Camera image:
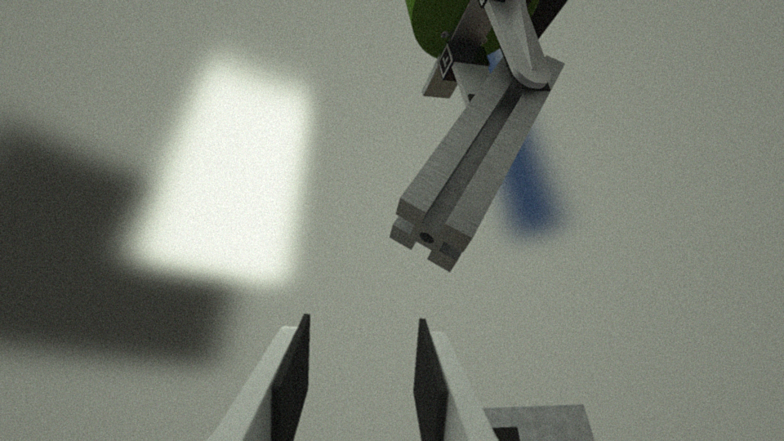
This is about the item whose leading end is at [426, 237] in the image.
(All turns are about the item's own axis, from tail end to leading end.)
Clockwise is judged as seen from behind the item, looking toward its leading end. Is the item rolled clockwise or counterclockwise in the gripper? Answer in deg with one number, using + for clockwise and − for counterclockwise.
10
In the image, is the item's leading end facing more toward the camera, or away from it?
Toward
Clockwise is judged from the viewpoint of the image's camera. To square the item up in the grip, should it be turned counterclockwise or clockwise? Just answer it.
Clockwise
